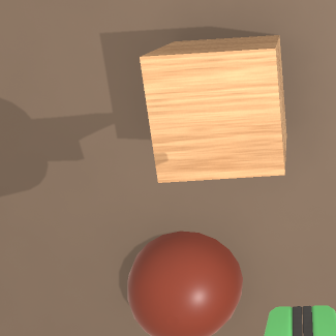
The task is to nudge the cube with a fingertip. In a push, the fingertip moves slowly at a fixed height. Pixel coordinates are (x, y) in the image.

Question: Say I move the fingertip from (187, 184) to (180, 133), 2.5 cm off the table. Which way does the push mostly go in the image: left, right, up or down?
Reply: up

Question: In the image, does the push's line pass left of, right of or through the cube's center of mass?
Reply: Left of it

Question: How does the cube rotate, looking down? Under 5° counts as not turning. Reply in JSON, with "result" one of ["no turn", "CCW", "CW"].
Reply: {"result": "CW"}
